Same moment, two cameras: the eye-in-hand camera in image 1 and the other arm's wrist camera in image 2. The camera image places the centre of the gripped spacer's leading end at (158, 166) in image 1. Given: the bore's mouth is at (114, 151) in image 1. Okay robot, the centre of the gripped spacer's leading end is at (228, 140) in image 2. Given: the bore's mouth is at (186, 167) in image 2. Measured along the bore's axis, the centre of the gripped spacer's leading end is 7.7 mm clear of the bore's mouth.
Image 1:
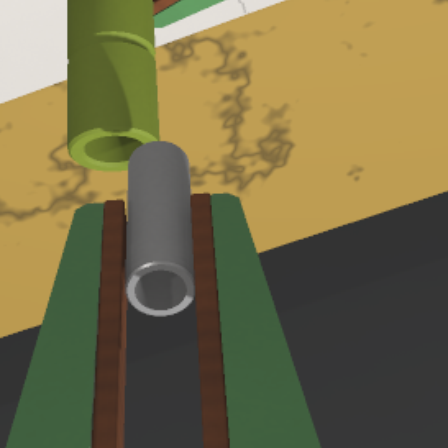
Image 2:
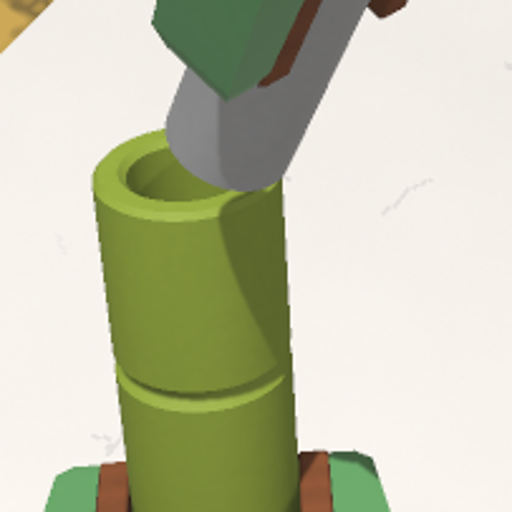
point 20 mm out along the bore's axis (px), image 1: (117, 296)
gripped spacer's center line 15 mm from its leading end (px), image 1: (160, 244)
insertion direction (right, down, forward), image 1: [-0.06, -0.85, 0.53]
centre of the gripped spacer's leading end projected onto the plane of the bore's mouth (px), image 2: (237, 256)
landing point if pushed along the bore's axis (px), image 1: (156, 111)
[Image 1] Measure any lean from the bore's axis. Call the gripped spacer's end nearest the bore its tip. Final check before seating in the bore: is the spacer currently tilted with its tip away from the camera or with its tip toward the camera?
It is tilted with its tip 28° away from the camera.
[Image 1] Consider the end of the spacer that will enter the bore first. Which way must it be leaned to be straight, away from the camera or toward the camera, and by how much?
Toward the camera, 28°
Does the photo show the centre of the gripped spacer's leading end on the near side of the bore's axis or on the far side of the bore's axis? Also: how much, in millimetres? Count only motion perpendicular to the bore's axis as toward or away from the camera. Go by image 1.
near side, 10.2 mm
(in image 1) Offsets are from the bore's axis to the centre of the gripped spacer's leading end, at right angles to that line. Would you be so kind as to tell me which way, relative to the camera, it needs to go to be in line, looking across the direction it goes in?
Away from the camera
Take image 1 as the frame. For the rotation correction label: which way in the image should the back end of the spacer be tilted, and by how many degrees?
Right, 2°
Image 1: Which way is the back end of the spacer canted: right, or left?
It's canted left.
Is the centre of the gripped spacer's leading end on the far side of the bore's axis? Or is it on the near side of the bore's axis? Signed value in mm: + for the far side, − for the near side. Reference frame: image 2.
-11.3
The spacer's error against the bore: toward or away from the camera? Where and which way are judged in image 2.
Toward
